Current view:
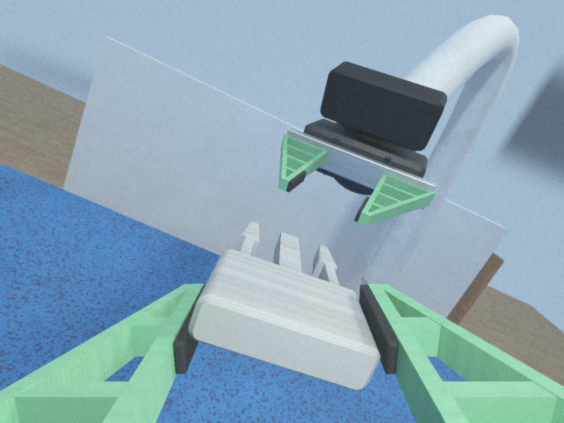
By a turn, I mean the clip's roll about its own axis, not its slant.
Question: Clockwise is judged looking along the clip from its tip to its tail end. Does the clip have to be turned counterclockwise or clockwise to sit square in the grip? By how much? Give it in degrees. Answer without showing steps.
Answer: 20.0° clockwise
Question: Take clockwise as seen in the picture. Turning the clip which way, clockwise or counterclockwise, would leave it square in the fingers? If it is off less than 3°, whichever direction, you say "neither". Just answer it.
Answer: Counterclockwise
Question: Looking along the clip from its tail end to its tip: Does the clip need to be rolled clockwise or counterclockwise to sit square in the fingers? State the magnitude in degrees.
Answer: 20.0° counterclockwise
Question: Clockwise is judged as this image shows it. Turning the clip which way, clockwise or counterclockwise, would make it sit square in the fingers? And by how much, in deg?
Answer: 20.0° counterclockwise
